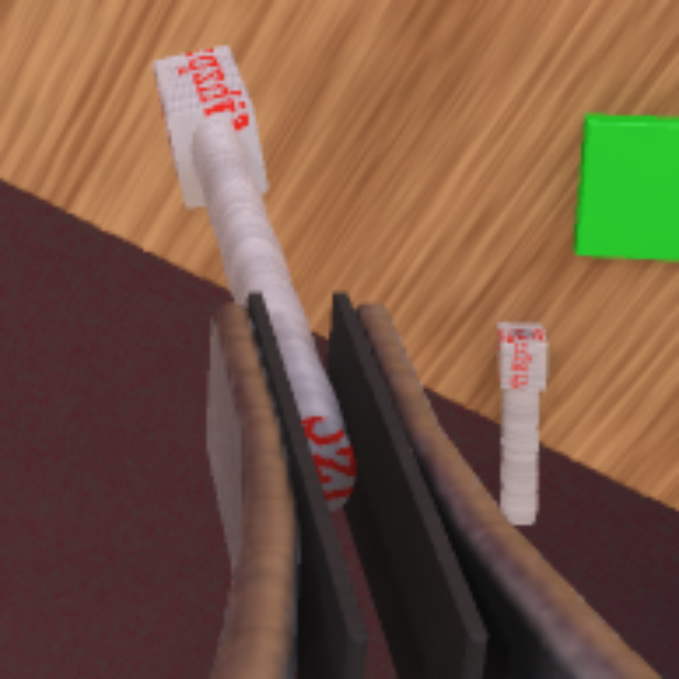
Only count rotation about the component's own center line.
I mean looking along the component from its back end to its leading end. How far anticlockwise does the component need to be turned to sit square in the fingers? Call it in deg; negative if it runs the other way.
-13

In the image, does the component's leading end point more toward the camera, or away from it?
away

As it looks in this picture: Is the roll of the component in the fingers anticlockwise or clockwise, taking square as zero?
anticlockwise
